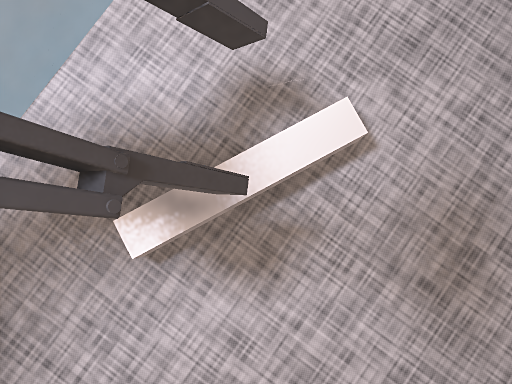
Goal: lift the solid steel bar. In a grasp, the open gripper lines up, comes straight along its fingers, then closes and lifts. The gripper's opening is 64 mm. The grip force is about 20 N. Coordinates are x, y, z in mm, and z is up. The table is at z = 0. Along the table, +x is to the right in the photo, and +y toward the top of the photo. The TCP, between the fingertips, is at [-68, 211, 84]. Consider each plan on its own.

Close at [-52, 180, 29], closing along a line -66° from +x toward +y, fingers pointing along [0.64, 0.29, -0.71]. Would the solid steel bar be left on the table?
No.

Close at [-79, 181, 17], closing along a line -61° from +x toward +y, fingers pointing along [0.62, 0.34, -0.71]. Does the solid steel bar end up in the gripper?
Yes

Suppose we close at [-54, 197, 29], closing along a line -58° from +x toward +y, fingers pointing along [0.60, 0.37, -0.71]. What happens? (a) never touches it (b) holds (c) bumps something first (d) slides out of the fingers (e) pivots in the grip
b

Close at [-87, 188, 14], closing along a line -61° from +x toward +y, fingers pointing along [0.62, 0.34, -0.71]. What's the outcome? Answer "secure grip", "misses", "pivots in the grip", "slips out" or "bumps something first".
secure grip

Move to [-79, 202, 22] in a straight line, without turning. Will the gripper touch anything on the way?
Yes
